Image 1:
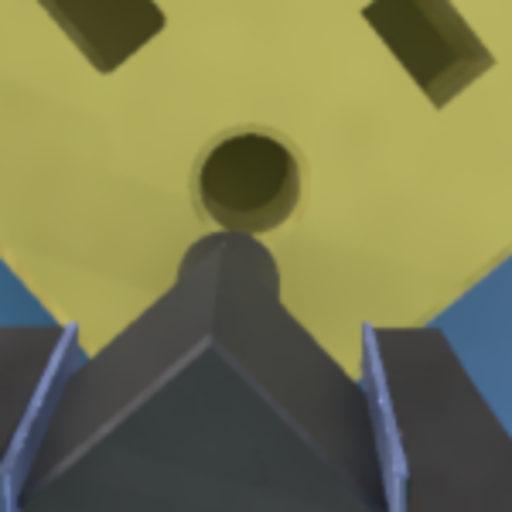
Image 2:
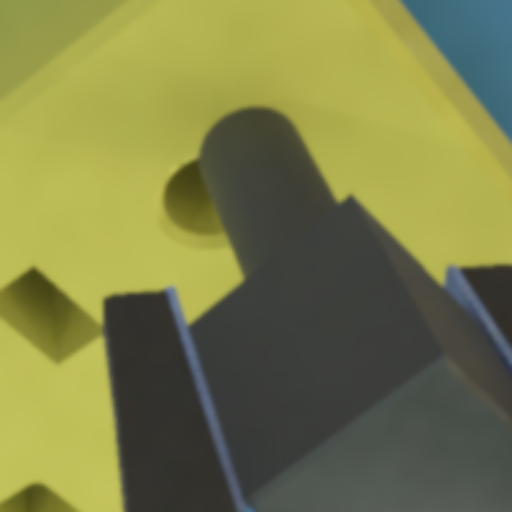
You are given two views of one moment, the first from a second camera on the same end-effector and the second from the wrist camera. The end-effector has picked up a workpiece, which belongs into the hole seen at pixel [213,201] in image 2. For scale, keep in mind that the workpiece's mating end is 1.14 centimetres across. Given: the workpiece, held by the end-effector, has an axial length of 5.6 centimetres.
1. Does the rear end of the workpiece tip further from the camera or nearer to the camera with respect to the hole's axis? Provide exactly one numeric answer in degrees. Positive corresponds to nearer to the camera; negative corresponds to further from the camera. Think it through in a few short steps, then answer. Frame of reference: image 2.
Tip at [249, 153]
50 mm back along its center line: [389, 444]
If it were straight, that would be at [342, 489]
The difference has a component of 31.4 px nearer to the camera
At about 8.43 px/mm, that's 31.4 / 8.43 = 3.7 mm
Its rear end leans asin(3.7 / 50) = 4° that way, so its tip points further from the camera
Answer: 4
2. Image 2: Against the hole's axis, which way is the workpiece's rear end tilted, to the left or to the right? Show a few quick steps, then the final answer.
Tip at [249, 153]
50 mm back along its center line: [389, 444]
If it were straight, that would be at [342, 489]
The difference has a component of 55.0 px to the right
At about 12.79 px/mm, that's 55.0 / 12.79 = 4.3 mm
Its rear end leans asin(4.3 / 50) = 5° that way, so its tip points to the left
Answer: Right
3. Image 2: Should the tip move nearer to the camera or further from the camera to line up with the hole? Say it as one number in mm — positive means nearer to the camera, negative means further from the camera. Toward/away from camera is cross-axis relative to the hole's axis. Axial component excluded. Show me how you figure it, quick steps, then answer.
Tip at [249, 153], hole at [213, 201]
Gap along the axis ≈ 5.1 mm
Pushed straight in, it lands at [243, 129]
Its miss has a component of 63.0 px nearer to the camera
Scale that way ≈ 7.13 px/mm
Offset = 63.0 / 7.13 = 8.8 mm
Answer: -8.8
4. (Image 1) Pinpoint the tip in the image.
[228, 279]
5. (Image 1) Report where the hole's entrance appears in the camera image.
[250, 185]
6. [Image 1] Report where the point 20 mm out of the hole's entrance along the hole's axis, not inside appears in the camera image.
[261, 210]
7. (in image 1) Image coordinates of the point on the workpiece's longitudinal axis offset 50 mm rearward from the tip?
[207, 475]
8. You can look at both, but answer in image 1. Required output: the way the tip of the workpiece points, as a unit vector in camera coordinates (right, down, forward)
[0.00, -0.27, 0.96]
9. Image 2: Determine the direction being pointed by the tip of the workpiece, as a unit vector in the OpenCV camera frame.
[-0.07, -0.56, 0.83]
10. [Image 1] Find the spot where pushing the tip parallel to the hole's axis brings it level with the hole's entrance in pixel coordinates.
[226, 271]
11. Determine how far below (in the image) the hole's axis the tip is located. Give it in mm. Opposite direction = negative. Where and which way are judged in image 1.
9.9
